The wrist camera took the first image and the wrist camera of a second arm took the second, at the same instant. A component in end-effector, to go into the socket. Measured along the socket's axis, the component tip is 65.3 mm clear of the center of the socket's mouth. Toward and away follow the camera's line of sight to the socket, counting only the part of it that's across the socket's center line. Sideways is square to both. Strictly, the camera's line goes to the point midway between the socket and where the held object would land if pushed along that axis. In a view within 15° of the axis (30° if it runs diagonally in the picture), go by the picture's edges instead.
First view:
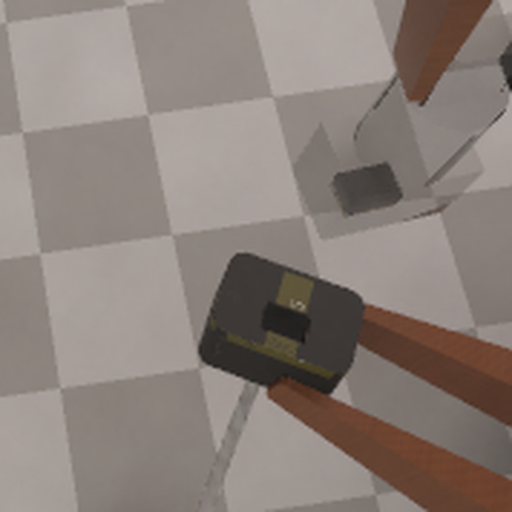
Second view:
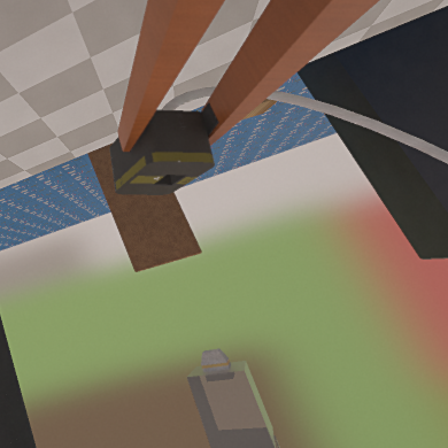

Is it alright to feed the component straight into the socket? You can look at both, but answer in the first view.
No. Swing the component's back end 5° left and 9° to the far side, pivoting on its tip. Twist it 37° clockwise, as seen from its back end. Move the component 3.7 mm to the far side. Then guide it straight in.
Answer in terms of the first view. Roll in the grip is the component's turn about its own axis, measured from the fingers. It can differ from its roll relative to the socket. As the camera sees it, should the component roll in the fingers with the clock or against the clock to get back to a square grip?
with the clock
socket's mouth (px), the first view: (285,322)
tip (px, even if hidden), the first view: (356,201)
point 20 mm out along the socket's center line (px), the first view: (305,287)
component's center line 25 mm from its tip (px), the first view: (398,150)
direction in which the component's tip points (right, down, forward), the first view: [-0.04, 0.45, 0.89]
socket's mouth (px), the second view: (169,180)
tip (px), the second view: (211,350)
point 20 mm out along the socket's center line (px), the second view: (178,227)
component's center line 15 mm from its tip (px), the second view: (228,397)
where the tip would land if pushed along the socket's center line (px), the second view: (177,181)
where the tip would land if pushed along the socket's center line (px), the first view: (281,332)
